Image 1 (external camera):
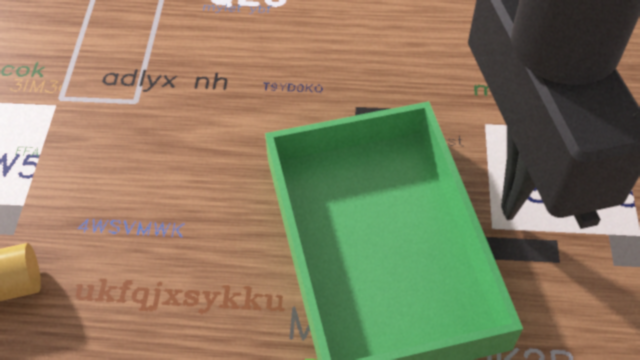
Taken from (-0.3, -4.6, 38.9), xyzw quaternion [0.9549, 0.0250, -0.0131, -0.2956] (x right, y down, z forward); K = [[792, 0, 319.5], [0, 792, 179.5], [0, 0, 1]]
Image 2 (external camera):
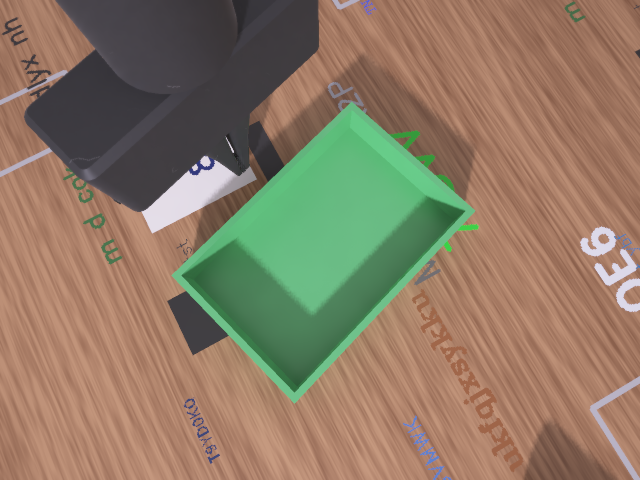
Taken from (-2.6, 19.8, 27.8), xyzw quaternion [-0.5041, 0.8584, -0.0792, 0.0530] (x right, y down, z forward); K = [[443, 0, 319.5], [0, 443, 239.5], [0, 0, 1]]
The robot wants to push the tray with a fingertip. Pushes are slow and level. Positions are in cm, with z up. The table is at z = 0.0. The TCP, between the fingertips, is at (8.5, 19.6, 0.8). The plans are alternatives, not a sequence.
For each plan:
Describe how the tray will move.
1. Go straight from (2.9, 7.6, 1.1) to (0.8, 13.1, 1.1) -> It slides, and turns clockwise by about 10° (seen from above).
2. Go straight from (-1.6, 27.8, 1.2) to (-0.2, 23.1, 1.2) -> It slides along with almost no turn.
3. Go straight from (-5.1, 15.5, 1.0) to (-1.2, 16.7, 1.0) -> It slides along with almost no turn.
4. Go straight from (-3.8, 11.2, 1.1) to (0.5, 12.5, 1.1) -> It slides, and turns counterclockwise by about 15° (seen from above).
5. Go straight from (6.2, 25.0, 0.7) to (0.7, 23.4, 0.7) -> It slides, and turns counterclockwise by about 20° (seen from above).
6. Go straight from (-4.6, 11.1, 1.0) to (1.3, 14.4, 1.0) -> It slides, and turns counterclockwise by about 15° (seen from above).
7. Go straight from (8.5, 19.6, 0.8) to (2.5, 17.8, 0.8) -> It slides along with almost no turn.
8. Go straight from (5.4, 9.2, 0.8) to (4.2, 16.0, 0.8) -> It slides, and turns counterclockwise by about 15° (seen from above).
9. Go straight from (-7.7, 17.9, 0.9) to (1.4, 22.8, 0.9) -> It slides, and turns clockwise by about 35° (seen from above).
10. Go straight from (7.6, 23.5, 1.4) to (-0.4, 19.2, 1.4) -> It slides, and turns counterclockwise by about 25° (seen from above).
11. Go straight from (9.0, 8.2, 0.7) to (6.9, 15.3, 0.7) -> It slides, and turns counterclockwise by about 15° (seen from above).
